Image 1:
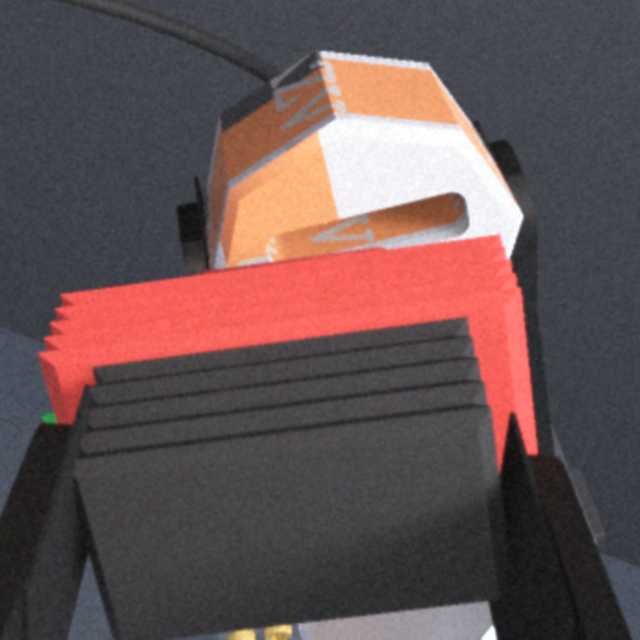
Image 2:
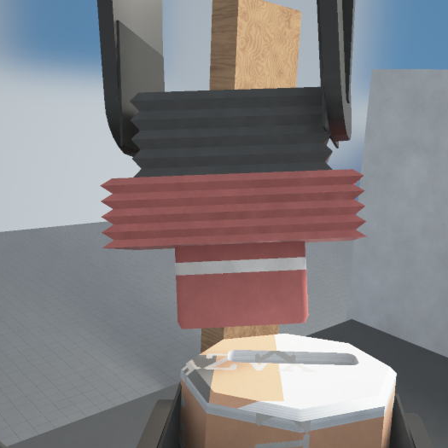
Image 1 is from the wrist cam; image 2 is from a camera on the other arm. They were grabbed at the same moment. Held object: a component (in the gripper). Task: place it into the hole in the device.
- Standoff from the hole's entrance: 7.3 mm

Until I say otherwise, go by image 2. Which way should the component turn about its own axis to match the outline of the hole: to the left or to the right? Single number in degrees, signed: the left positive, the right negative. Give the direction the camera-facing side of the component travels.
-3

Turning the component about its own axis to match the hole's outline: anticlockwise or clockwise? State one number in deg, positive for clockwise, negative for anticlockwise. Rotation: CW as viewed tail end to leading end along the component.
-3
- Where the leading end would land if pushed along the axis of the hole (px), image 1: [289, 250]
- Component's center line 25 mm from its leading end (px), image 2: [239, 216]
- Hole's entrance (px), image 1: [368, 235]
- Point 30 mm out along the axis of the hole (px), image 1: [411, 375]
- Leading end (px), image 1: [295, 281]

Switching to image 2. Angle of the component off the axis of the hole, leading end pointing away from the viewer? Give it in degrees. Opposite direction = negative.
-9

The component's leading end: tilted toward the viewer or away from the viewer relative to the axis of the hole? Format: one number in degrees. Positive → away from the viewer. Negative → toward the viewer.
-9
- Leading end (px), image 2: [244, 324]
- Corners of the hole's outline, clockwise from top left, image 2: [228, 349], [354, 353], [361, 365], [227, 362]
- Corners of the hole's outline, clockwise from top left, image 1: [262, 237], [464, 188], [472, 233], [275, 282]
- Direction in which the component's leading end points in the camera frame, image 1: [0.01, -0.35, 0.94]
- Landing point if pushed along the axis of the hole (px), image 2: [242, 354]
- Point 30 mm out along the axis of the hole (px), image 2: [301, 229]

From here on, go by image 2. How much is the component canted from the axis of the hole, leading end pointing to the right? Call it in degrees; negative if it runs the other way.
6
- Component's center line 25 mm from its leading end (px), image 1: [294, 385]

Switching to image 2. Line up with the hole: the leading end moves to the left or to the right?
Right

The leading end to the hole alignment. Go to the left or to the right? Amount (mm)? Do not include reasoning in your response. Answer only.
11.9 mm right
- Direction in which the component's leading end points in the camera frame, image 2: [0.05, 1.00, -0.03]
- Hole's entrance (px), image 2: [293, 357]

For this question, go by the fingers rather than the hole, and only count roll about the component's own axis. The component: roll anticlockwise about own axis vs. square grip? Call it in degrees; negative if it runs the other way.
13

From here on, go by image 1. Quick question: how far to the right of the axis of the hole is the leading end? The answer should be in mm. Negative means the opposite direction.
-11.9

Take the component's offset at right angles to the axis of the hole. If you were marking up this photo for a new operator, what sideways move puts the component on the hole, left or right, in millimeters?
Right, 11.9 mm
